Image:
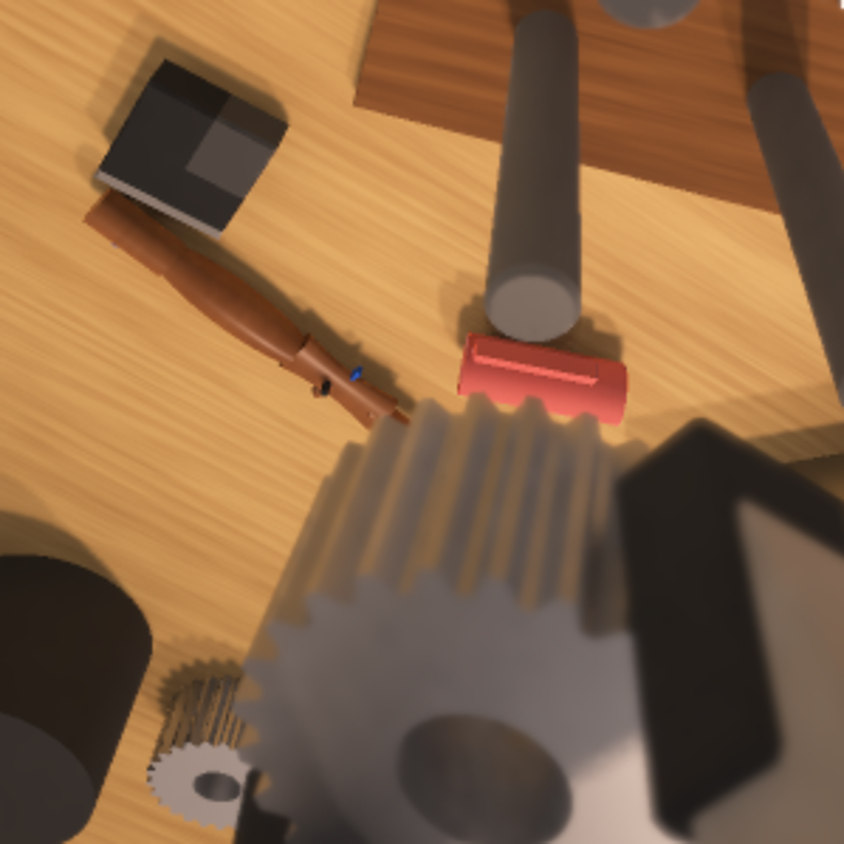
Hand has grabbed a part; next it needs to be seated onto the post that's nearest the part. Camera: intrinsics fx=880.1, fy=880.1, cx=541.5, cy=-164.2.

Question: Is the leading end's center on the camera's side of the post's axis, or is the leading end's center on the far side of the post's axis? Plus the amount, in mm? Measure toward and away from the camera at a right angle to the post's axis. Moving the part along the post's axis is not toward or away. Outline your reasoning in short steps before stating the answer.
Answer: Leading end at (520, 576), post at (532, 309)
Gap along the axis ≈ 26.4 mm
Pushed straight on, it lands at (535, 276)
Its miss has a component of 33.0 px towards the camera
Scale that way ≈ 7.98 px/mm
Offset = 33.0 / 7.98 = 4.1 mm
=> 4.1 mm to the camera's side
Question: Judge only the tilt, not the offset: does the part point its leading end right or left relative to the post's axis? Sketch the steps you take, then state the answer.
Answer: Leading end at (520, 576)
10 mm back along its center line: (488, 753)
If it were straight, that would be at (511, 766)
The difference has a component of 23.5 px left
At about 17.12 px/mm, that's 23.5 / 17.12 = 1.4 mm
Its rear end leans asin(1.4 / 10) = 8° that way, so its leading end points right
=> Right
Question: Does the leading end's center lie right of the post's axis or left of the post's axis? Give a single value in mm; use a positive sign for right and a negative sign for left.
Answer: 0.1
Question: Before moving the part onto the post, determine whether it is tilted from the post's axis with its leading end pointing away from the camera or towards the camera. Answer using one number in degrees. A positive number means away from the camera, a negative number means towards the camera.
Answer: 5
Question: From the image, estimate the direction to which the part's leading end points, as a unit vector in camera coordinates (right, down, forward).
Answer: [0.16, -0.22, 0.96]
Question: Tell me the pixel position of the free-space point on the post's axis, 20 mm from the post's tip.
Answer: (522, 521)
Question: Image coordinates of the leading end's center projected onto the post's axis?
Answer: (517, 616)
